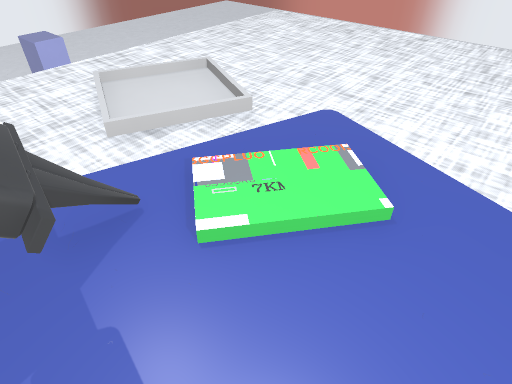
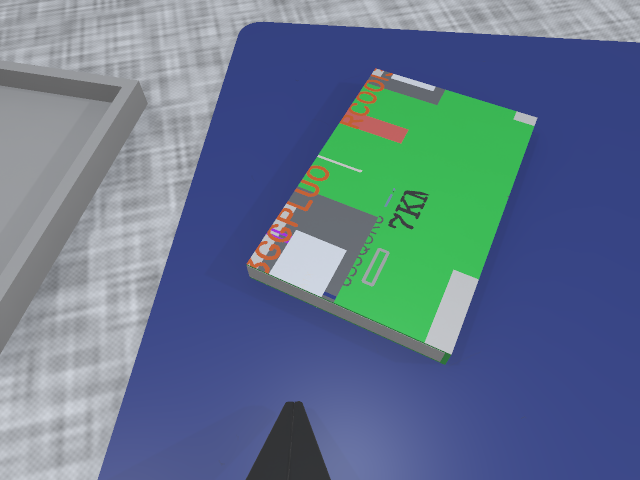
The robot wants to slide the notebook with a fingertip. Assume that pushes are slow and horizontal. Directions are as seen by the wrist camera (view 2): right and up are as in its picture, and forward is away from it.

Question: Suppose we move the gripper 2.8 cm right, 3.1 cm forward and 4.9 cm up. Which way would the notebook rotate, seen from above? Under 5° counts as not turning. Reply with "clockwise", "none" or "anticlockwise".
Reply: none

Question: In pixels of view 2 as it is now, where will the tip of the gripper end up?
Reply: [369, 256]

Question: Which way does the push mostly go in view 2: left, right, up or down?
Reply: up

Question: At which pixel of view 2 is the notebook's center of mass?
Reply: [404, 191]

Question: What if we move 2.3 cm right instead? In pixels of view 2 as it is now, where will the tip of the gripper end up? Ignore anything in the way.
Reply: [361, 405]

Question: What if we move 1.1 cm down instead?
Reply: [294, 438]
